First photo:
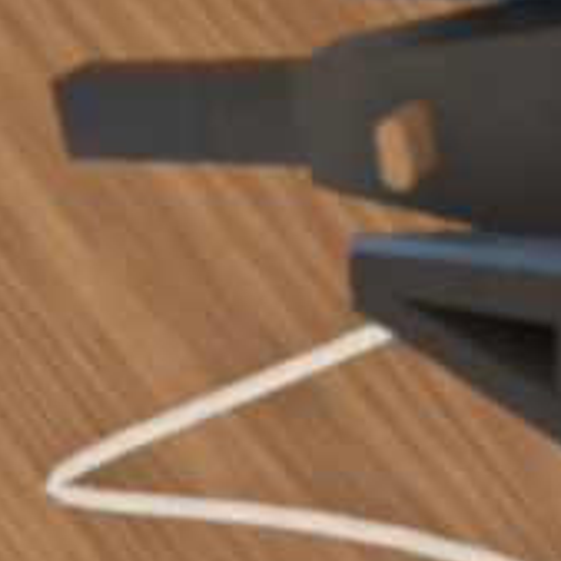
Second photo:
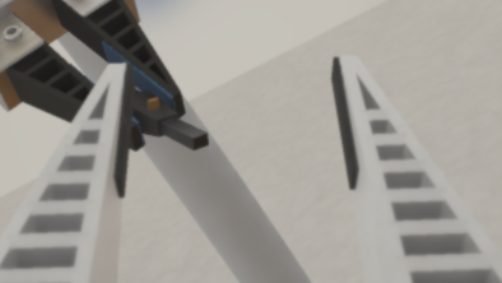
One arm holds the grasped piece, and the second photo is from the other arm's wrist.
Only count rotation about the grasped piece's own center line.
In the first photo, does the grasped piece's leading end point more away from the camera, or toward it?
away
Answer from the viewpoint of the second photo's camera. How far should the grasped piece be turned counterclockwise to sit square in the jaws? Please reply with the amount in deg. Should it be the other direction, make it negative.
20
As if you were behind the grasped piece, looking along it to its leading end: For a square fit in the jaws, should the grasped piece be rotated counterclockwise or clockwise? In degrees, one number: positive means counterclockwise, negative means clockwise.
-20
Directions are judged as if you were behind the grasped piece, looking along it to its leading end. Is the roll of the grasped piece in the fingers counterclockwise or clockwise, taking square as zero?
counterclockwise
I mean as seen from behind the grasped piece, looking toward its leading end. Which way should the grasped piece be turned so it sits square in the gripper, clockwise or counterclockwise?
clockwise
